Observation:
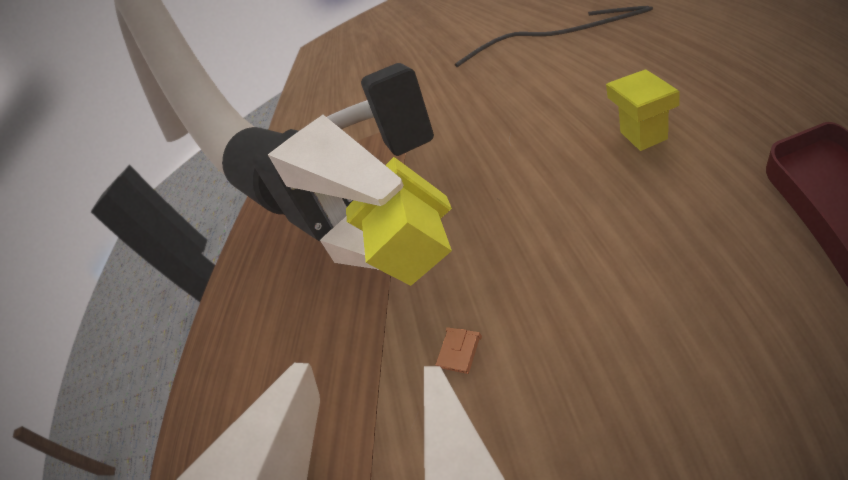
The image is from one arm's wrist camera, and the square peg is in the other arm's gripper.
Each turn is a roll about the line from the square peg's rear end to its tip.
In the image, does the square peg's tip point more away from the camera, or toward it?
Toward

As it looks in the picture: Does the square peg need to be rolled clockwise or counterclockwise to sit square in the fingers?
Clockwise
